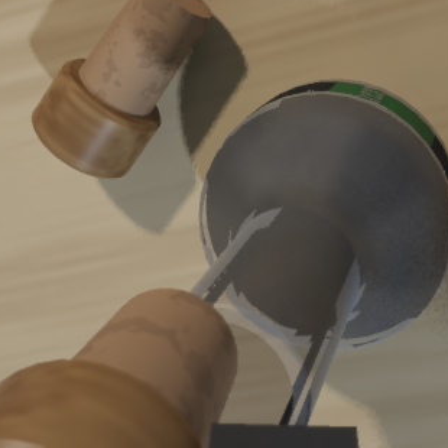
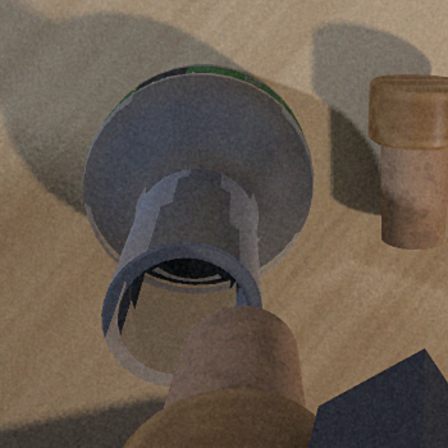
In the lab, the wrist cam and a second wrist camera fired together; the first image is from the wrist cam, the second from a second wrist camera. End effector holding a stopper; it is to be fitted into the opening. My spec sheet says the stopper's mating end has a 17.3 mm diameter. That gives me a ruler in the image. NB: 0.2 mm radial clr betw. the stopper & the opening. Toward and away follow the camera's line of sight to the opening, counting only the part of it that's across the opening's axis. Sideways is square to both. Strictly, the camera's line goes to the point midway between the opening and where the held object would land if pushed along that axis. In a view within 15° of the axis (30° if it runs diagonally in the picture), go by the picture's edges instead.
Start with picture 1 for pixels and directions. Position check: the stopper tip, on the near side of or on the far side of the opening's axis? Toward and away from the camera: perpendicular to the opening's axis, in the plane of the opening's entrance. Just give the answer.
Near side
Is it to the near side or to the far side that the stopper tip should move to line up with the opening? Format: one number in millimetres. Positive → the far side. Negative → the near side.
4.0
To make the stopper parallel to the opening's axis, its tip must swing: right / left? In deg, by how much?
Right, 3°
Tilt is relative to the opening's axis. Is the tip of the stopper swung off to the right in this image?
No.
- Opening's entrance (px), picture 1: (223, 390)
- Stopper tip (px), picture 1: (171, 353)
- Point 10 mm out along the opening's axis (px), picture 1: (197, 434)
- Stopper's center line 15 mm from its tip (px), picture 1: (127, 422)
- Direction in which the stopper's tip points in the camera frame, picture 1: [0.20, -0.10, 0.98]
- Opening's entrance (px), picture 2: (183, 317)
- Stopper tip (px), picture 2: (239, 359)
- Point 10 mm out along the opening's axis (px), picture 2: (178, 351)
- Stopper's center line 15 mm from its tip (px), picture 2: (234, 426)
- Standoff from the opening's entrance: 6.7 mm
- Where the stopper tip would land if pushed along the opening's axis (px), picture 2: (239, 336)
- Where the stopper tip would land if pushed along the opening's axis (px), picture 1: (190, 329)
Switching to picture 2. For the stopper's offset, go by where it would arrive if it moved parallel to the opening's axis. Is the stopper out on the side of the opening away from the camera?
Yes
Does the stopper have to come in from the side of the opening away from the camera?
Yes
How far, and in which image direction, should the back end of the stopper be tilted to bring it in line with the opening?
2° to the right
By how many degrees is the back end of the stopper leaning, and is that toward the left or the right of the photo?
2°, toward the left.
